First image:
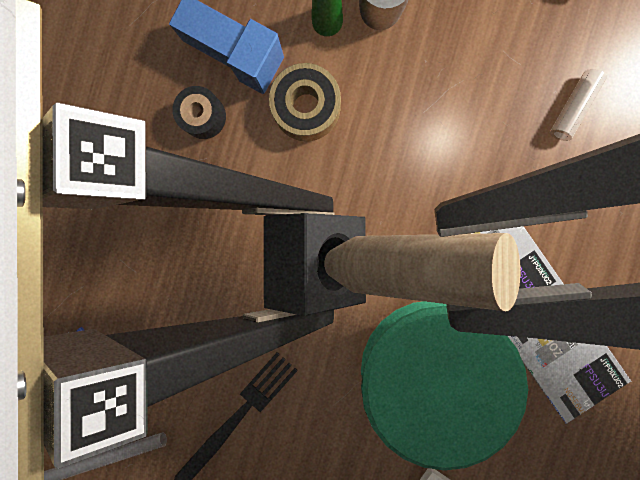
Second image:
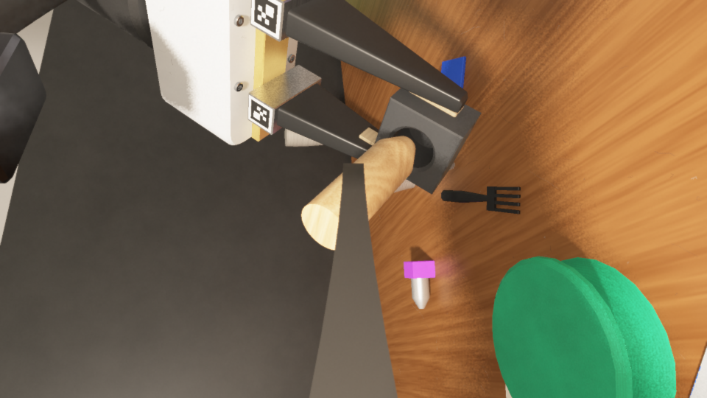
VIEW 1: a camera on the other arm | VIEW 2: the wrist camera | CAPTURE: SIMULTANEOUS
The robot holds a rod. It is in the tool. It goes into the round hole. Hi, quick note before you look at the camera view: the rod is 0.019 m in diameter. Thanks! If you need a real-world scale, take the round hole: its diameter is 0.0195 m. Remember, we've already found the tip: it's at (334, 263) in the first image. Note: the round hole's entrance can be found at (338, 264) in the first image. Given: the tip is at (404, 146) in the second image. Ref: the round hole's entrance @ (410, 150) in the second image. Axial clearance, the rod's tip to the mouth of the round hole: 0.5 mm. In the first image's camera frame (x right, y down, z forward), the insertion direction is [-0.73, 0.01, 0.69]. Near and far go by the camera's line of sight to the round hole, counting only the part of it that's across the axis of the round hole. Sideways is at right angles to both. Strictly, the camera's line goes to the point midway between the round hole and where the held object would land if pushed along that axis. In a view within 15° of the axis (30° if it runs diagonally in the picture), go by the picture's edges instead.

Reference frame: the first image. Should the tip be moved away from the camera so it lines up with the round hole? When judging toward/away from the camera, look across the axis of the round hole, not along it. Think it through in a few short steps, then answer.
The first image: tip at (334, 263), round hole at (338, 264)
The second image: tip at (404, 146), round hole at (410, 150)
Let g be the gap along the axis, d the offset away from the first image's camera, and s the offset downward in the first image
s ≈ -0.2 mm
In the first image it looks -1.4 mm out along the axis: 0.76 g + 0.65 d = -1.4
In the second image it looks -2.8 mm across the axis (right is positive): 0.99 d + 0.14 s = -2.8
Solving: g = 0.6 mm, d = -2.8 mm
Answer: yes
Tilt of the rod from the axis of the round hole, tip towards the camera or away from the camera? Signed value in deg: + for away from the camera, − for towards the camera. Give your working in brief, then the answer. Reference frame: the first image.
If it were straight, the rod would be seen about 49° from end-on
It's seen about 47° from end-on
Its tail end leans 49 - 47 = 2° towards the camera, so its tip points away from the camera
Answer: +2
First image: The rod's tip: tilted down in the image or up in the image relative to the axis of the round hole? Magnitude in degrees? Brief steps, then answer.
Tip at (334, 263)
50 mm back along its center line: (473, 270)
If it were straight, that would be at (476, 271)
The difference has a component of 0.8 px up in the image
At about 3.83 px/mm, that's 0.8 / 3.83 = 0.2 mm
Its tail end leans asin(0.2 / 50) = 0° that way
Answer: 0°
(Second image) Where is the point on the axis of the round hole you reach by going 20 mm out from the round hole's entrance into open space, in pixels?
(388, 175)
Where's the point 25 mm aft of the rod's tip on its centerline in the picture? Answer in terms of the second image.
(374, 176)
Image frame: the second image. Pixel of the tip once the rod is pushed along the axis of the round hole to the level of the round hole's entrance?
(405, 146)
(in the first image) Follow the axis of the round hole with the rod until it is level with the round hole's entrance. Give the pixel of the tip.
(333, 263)
